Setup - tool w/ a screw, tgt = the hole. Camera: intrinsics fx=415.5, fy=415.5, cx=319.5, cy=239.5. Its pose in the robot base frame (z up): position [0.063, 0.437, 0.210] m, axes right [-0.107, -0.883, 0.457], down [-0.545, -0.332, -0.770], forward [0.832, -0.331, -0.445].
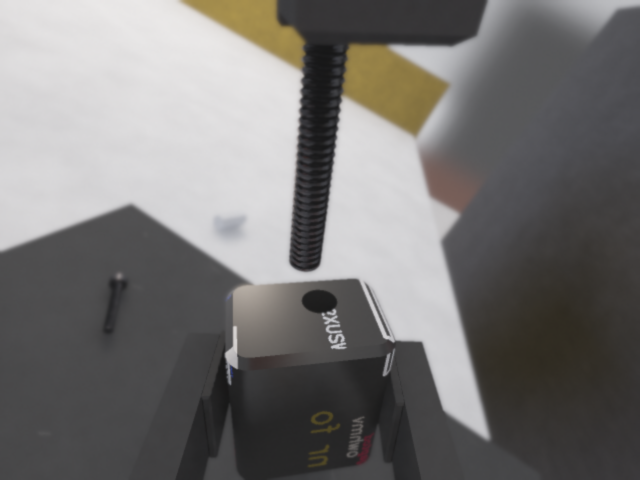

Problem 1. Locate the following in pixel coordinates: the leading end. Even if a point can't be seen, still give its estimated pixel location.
(304, 261)

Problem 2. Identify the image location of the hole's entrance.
(319, 301)

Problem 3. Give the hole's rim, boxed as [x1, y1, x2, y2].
[301, 289, 337, 313]

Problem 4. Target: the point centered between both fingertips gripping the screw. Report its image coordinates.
(342, 12)

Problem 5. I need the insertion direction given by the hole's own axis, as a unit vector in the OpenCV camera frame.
[-0.06, 0.84, 0.54]

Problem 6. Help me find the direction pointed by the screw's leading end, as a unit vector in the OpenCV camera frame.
[-0.09, 0.76, 0.64]

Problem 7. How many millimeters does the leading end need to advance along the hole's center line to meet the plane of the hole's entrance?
13.1 mm

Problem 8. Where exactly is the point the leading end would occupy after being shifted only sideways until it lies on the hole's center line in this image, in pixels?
(323, 248)

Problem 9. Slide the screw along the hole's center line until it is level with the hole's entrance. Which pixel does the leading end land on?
(302, 316)

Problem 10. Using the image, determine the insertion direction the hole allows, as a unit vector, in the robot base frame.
[0.00, -0.40, -0.91]

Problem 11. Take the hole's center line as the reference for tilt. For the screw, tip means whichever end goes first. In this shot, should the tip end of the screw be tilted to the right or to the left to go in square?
It should be tilted to the right.

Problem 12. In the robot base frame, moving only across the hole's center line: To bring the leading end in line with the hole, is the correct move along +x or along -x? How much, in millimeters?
4.3 mm +x

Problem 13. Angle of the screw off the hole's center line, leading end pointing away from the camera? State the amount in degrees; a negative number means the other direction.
7

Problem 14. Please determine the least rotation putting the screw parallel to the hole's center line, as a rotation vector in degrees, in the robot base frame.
[-1, 7, -3]

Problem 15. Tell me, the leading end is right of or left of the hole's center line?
left

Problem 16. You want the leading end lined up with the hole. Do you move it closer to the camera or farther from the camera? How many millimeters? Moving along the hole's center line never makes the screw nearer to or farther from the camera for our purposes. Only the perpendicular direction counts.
4.7 mm farther

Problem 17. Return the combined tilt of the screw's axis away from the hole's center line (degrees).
7
